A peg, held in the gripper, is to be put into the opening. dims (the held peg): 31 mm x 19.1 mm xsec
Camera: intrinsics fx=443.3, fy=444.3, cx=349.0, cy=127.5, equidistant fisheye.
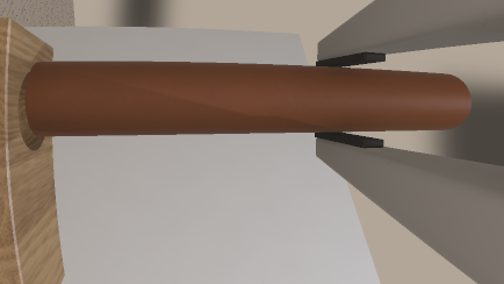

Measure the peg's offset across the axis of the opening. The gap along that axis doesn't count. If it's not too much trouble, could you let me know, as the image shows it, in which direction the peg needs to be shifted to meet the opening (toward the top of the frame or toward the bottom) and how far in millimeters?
Toward the bottom of the frame, 3 mm
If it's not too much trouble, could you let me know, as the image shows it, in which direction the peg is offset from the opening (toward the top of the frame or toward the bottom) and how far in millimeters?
Toward the top of the frame, 3 mm
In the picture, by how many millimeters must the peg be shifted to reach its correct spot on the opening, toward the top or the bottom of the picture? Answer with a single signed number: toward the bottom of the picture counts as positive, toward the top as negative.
+3 mm
